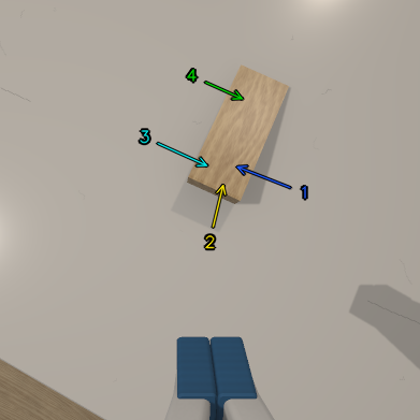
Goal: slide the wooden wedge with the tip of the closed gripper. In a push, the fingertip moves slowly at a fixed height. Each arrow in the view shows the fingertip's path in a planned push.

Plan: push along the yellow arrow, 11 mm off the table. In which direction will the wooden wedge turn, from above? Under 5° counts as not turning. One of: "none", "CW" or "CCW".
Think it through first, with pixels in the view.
The push goes from (213, 227) to (223, 185).
In the view, it goes mostly up.
The center of mass is at (232, 147).
The push's line passes through the center of mass.
Pushing up, through the center of mass, slides it with almost no turn.
Answer: none
